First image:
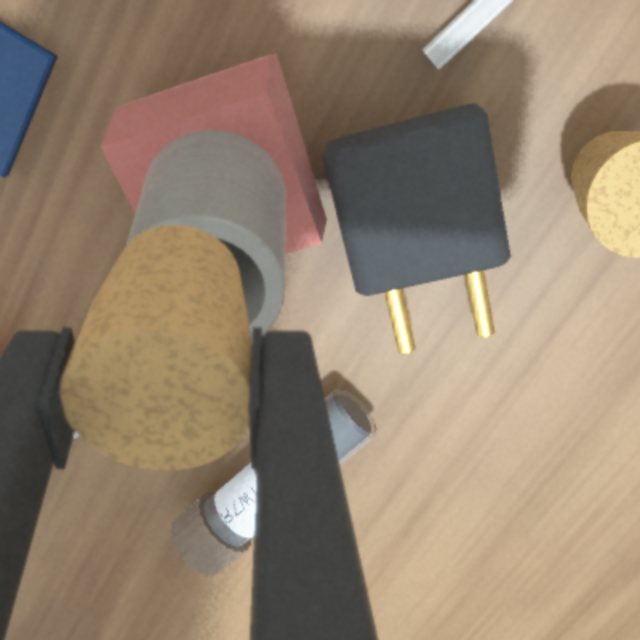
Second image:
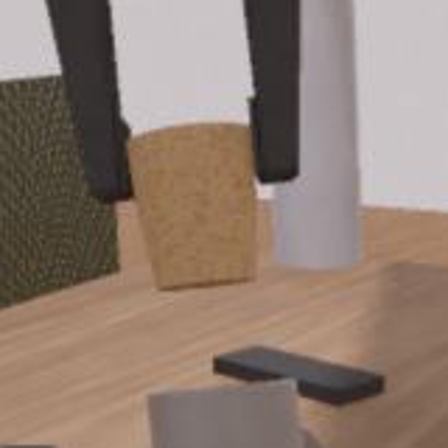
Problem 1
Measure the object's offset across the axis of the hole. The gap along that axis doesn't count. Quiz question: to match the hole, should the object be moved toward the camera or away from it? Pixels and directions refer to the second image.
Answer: Away from it

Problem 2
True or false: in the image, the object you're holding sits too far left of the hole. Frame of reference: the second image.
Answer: True
